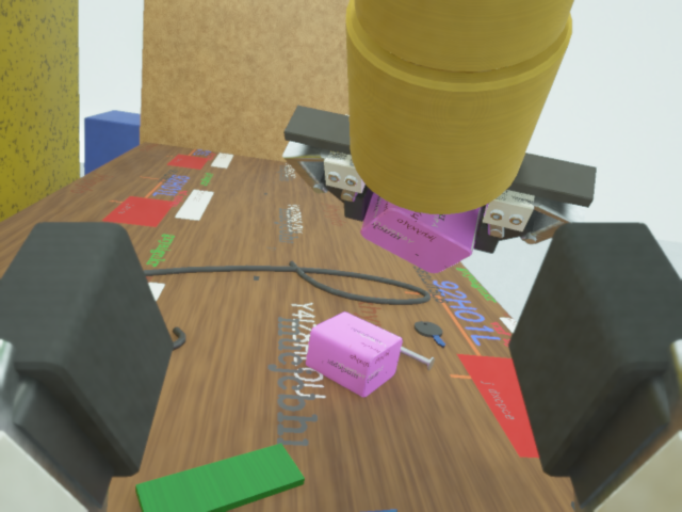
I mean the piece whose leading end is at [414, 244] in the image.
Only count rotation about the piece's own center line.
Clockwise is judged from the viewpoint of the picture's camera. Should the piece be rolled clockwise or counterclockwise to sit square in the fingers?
counterclockwise
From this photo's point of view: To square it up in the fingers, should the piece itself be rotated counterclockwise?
yes
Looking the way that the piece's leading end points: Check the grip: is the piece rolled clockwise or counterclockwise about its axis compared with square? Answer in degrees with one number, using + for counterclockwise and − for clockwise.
29
